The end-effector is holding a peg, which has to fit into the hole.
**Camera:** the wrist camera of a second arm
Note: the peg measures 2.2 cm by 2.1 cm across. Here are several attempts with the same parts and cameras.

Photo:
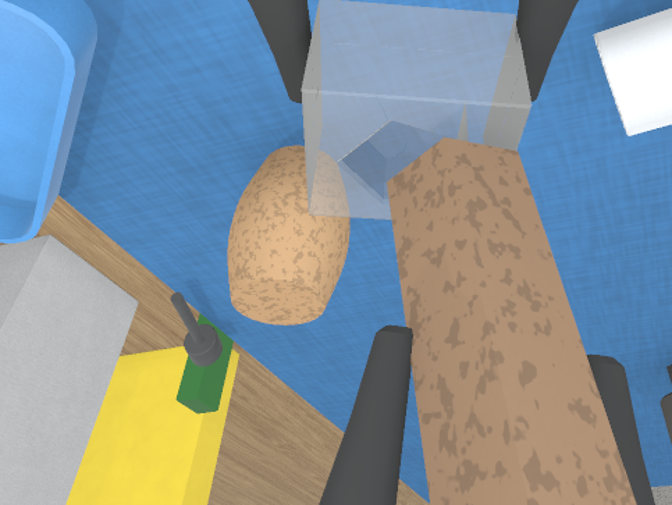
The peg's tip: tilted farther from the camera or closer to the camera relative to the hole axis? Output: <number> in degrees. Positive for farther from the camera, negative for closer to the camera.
-1
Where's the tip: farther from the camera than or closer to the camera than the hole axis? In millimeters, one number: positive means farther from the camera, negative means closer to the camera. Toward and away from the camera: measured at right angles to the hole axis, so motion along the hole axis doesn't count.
-3.4
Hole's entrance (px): (408, 167)
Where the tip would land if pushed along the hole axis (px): (453, 154)

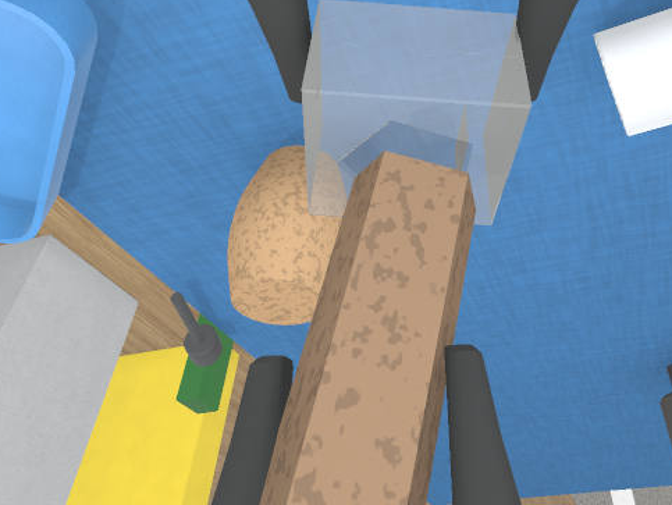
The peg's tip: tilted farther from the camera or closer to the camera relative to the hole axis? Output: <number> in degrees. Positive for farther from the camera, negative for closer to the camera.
-11
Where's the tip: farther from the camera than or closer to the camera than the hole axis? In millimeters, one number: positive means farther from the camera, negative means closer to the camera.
-1.6
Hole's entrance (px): (408, 167)
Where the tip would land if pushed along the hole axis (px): (418, 162)

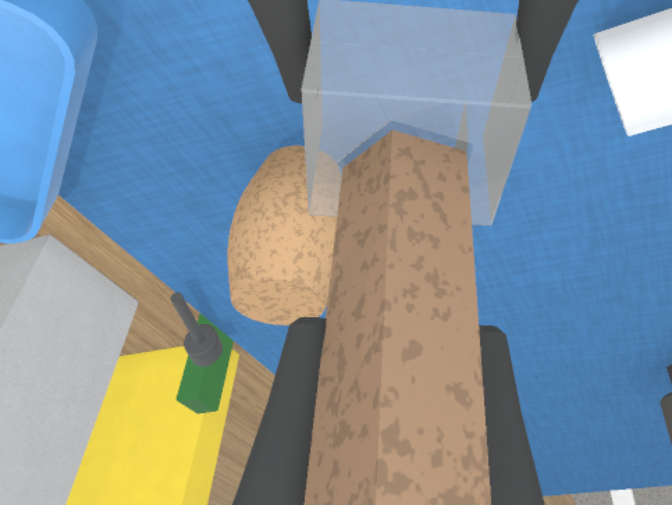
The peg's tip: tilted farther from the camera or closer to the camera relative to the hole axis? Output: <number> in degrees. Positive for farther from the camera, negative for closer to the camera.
0
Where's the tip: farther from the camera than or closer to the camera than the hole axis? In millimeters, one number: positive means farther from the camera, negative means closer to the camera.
0.0
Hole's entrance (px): (408, 167)
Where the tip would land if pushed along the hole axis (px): (408, 167)

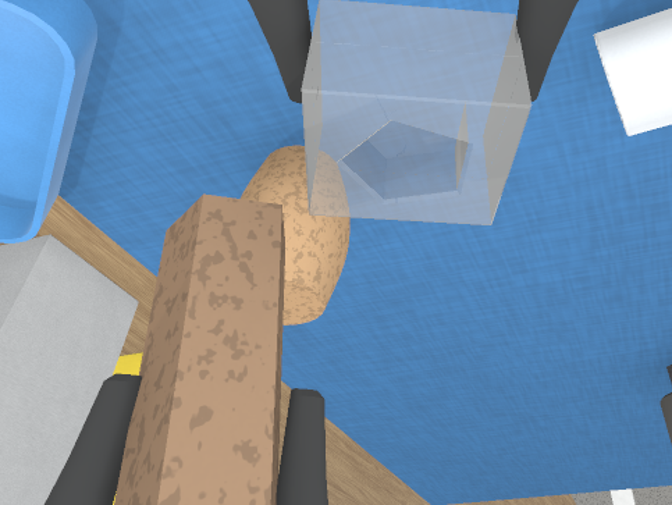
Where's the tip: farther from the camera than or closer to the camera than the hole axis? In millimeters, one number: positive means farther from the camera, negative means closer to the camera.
17.1
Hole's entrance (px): (408, 167)
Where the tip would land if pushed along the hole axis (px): (238, 201)

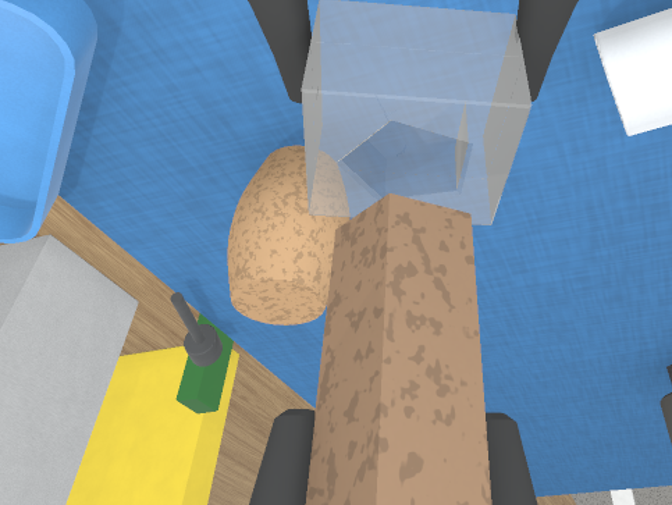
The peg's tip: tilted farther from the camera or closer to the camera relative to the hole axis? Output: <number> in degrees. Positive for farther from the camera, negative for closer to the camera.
0
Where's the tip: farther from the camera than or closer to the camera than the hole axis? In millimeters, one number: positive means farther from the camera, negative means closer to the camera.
0.0
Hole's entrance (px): (408, 167)
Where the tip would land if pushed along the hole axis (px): (408, 167)

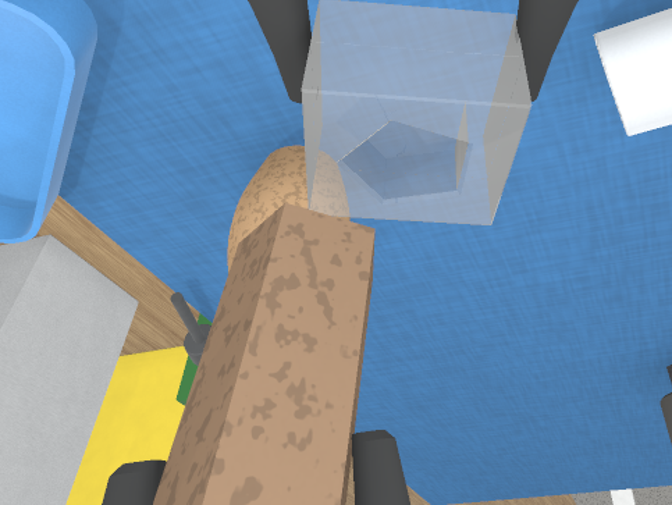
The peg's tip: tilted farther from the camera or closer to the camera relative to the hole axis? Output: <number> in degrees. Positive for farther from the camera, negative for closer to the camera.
4
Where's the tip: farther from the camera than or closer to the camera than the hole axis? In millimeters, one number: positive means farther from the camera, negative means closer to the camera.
-1.0
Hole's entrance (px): (408, 167)
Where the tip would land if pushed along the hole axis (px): (326, 158)
